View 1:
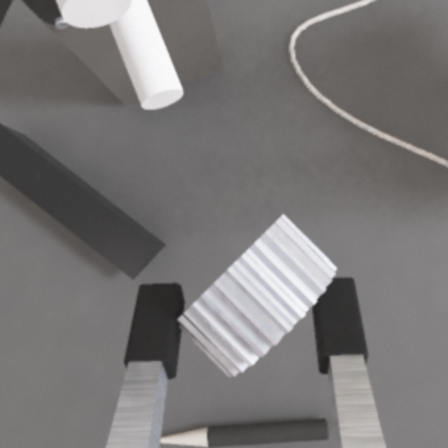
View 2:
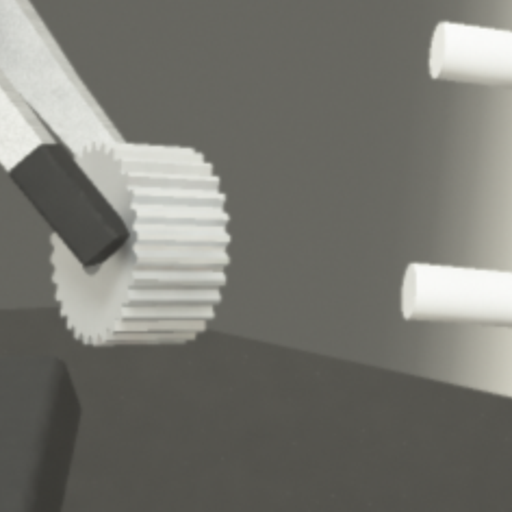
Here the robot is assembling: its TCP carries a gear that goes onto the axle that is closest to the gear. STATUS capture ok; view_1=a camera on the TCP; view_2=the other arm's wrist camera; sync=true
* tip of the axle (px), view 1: (162, 99)
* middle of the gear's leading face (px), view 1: (229, 267)
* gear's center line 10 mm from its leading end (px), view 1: (256, 294)
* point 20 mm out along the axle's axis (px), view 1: (189, 166)
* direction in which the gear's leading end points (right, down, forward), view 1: [-0.70, -0.71, -0.01]
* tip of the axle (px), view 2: (409, 291)
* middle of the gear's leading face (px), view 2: (180, 245)
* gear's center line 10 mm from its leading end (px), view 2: (136, 244)
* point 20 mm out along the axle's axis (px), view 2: (319, 283)
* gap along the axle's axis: 50.0 mm
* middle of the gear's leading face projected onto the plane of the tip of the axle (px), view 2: (412, 267)
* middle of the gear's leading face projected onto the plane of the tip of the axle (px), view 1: (159, 93)
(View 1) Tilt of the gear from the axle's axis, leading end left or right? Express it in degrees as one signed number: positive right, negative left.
-23
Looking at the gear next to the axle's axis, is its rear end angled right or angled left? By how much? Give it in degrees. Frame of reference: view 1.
23 degrees right
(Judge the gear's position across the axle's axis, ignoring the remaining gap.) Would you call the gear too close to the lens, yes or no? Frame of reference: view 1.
Yes
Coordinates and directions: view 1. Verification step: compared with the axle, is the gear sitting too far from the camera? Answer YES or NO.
NO
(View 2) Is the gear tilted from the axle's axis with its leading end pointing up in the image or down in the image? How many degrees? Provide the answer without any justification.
4 degrees up
